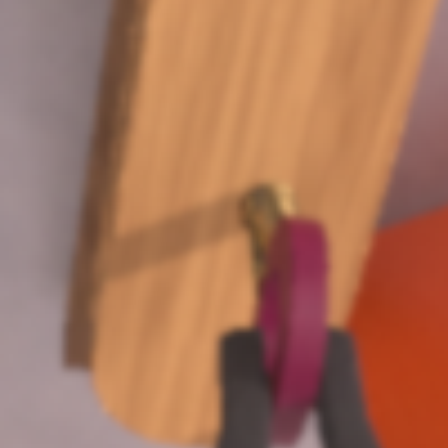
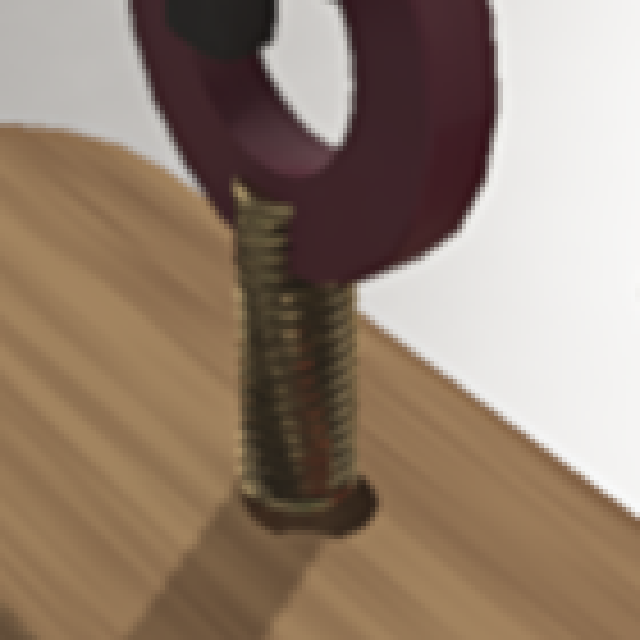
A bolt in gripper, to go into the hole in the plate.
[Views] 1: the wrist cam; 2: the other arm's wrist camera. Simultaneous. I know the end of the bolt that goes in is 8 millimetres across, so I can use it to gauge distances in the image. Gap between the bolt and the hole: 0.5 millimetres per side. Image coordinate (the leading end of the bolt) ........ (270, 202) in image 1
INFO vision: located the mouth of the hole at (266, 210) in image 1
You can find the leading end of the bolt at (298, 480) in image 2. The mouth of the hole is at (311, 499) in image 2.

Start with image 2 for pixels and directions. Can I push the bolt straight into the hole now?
Not yet. Swing the bolt's rear end 3° to the right, pivoting on its tip. Move the bolt 0.9 mm to the right and 1.7 mm toward the viewer. Then push it straight in.

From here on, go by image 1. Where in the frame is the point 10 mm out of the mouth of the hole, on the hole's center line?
(272, 248)

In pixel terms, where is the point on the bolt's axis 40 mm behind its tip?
(288, 364)

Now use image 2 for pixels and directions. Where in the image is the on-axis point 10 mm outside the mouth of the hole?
(319, 375)

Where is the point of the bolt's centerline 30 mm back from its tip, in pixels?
(295, 73)

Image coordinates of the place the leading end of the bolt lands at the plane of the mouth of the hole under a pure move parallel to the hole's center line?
(298, 484)

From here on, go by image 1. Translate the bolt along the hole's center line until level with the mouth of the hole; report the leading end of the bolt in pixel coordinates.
(270, 200)
